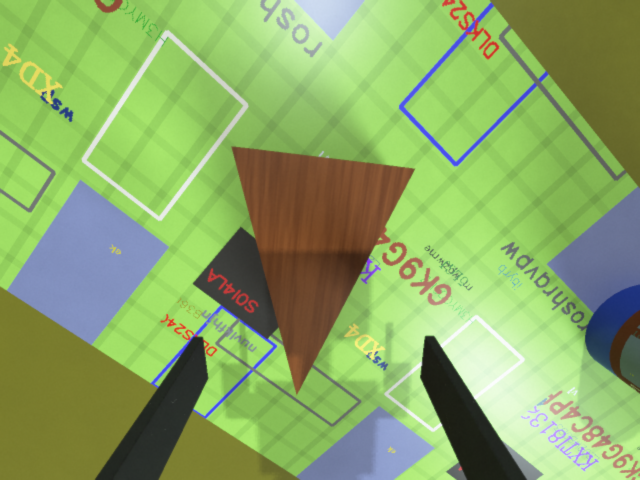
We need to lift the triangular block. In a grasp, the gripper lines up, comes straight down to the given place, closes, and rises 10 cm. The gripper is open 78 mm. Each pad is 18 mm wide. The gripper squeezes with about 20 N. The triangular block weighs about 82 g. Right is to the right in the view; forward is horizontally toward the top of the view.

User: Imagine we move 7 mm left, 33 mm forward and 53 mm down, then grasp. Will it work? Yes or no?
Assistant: Yes
